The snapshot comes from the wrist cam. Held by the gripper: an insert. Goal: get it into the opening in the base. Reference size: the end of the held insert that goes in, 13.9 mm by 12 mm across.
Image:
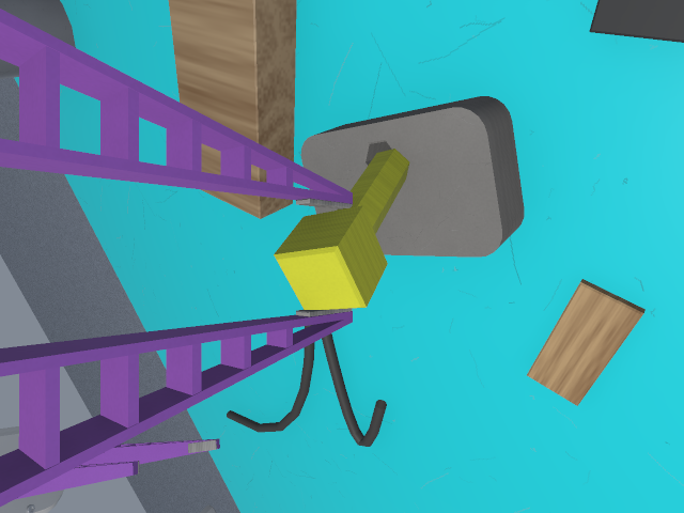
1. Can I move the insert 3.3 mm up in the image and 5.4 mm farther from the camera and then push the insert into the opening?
No. Swing the insert's tail end 16° up in the image and 9° farther from the camera, pivoting on its leading end. Then make that move, and guide it straight in.
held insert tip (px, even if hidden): (392, 165)
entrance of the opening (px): (380, 160)
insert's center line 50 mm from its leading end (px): (341, 246)
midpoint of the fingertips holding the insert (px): (345, 257)
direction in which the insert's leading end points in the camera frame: [0.36, -0.59, 0.72]
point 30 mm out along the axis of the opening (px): (328, 185)
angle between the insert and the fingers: 39°
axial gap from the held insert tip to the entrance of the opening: 2.1 mm
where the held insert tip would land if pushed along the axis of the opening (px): (395, 163)
